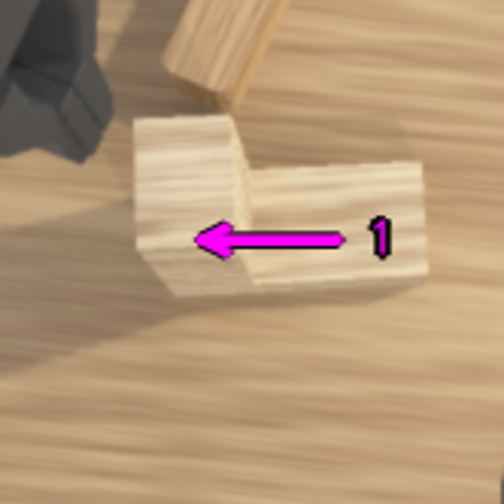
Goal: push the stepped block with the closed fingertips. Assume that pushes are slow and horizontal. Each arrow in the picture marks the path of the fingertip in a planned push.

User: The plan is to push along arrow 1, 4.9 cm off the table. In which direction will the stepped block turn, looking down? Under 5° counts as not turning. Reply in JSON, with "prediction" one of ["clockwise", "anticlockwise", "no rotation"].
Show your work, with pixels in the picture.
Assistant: The push goes from [338, 239] to [202, 240].
In the picture, it goes mostly left.
The center of mass is at [245, 217]. Projected to the push's height, it's at [238, 201].
The push's line passes below the center of mass.
Pushing left, below the center of mass, turns it clockwise.
Answer: {"prediction": "clockwise"}
